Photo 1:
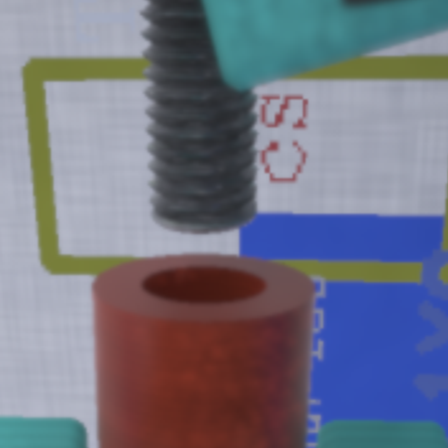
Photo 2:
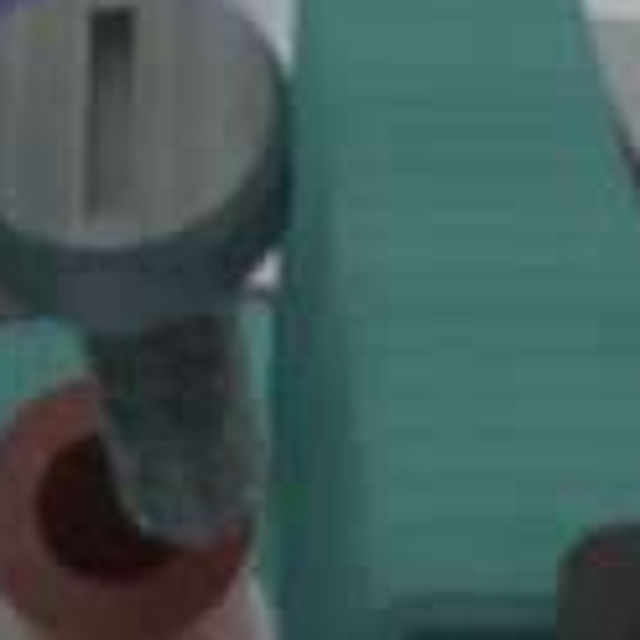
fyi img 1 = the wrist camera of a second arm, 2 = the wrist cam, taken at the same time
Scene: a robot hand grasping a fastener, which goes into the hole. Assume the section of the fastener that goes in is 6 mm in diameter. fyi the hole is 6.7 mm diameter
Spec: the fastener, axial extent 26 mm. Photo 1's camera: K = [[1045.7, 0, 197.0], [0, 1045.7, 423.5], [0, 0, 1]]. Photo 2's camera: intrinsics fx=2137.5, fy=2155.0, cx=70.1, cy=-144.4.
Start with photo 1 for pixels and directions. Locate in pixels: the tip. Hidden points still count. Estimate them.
[204, 216]
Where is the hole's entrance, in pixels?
[203, 284]
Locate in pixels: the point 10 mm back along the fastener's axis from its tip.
[199, 23]
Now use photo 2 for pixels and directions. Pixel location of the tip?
[191, 476]
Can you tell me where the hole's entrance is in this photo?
[113, 505]
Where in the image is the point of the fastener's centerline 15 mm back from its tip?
[150, 290]
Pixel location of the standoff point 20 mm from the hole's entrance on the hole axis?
[99, 272]
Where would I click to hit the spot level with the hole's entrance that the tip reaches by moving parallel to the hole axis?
[191, 505]
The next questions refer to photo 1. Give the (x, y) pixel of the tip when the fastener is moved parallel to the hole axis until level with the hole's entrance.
[203, 266]
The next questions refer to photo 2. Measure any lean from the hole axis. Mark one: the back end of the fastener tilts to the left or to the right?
left
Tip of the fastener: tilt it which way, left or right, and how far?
6° to the left
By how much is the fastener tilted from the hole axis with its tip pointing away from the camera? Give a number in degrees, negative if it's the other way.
-2
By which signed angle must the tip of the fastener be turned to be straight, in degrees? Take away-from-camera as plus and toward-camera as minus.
+2°
